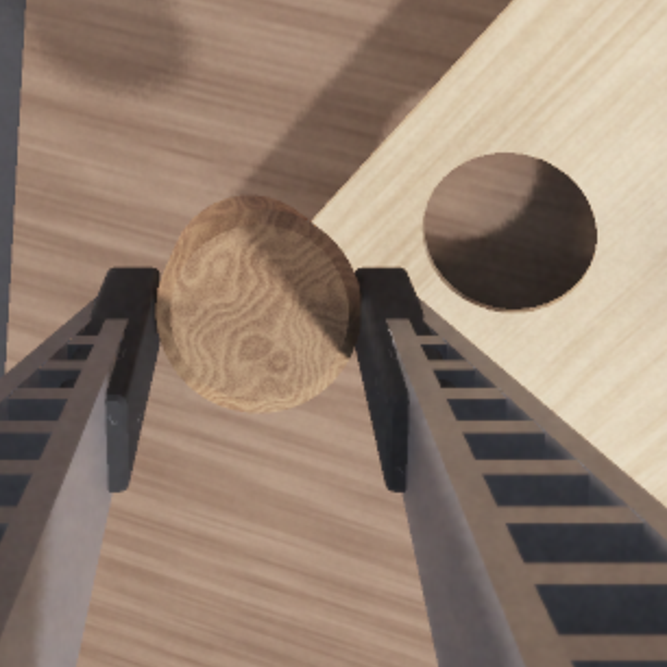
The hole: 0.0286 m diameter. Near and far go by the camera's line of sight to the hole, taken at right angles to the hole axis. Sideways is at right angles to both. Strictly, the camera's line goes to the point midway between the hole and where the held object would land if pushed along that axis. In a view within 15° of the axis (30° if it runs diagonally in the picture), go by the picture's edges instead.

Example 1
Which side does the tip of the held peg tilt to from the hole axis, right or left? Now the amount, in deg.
9 degrees left

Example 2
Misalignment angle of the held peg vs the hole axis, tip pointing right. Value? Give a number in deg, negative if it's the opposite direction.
-9

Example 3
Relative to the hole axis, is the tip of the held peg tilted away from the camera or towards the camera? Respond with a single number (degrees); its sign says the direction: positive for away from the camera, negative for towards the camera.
26

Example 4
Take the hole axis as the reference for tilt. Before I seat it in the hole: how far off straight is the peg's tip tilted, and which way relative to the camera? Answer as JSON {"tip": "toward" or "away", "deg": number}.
{"tip": "away", "deg": 26}

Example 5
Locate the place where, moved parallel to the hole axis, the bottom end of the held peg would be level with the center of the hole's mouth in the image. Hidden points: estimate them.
(305, 200)

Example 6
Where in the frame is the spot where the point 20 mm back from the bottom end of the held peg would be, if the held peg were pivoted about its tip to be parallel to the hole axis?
(204, 332)

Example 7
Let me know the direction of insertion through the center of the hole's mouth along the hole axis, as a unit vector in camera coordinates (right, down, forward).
[0.30, -0.41, 0.86]

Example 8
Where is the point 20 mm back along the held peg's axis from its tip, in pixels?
(253, 288)

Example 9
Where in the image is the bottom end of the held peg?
(249, 273)

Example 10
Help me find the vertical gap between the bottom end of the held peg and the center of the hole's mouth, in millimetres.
31.6

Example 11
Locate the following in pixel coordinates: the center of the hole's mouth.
(507, 235)

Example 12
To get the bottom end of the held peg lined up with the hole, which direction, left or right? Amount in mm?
32.6 mm right
